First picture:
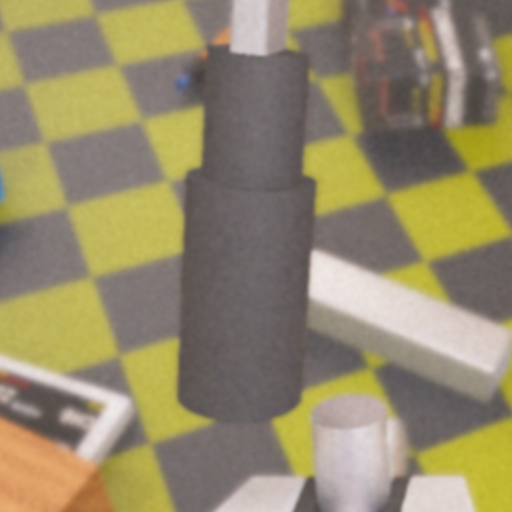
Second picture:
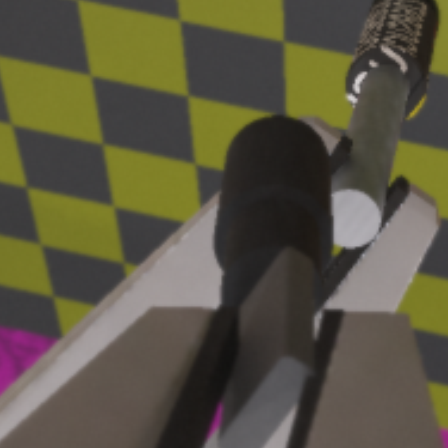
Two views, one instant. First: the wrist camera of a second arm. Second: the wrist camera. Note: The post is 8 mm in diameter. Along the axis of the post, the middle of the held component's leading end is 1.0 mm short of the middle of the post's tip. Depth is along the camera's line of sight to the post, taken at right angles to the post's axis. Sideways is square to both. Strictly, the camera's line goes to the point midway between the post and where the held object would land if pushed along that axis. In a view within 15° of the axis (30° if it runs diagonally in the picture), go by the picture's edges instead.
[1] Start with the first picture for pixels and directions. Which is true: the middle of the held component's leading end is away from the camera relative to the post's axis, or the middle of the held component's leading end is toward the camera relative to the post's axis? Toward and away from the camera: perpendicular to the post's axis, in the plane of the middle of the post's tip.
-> away
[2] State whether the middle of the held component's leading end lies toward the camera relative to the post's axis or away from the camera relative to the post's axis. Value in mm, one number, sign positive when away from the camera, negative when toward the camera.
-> 3.6
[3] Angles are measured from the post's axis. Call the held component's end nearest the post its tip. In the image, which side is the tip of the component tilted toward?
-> Left
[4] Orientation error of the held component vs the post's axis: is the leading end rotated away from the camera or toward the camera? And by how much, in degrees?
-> toward, 3 degrees
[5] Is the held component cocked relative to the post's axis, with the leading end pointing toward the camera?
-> yes
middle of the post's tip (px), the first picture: [349, 411]
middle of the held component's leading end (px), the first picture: [239, 398]
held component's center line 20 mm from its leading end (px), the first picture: [249, 217]
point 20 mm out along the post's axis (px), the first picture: [338, 233]
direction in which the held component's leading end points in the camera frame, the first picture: [-0.11, 0.96, 0.24]
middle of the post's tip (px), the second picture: [349, 218]
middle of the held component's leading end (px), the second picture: [277, 163]
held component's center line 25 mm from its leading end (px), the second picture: [273, 244]
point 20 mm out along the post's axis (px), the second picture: [331, 286]
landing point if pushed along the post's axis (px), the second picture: [278, 161]
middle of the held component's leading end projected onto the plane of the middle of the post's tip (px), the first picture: [240, 407]
